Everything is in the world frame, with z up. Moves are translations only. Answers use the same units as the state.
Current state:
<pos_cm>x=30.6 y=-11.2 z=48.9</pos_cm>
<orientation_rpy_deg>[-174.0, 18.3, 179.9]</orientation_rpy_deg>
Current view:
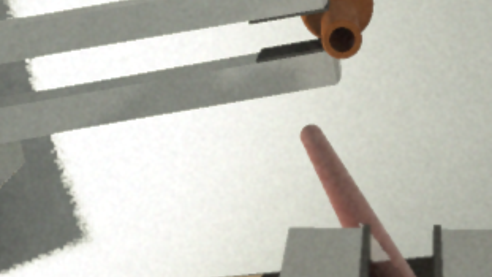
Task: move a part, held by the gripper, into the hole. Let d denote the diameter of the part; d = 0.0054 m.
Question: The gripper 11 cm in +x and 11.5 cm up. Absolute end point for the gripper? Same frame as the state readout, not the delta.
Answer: x=41.6 y=-11.2 z=60.4
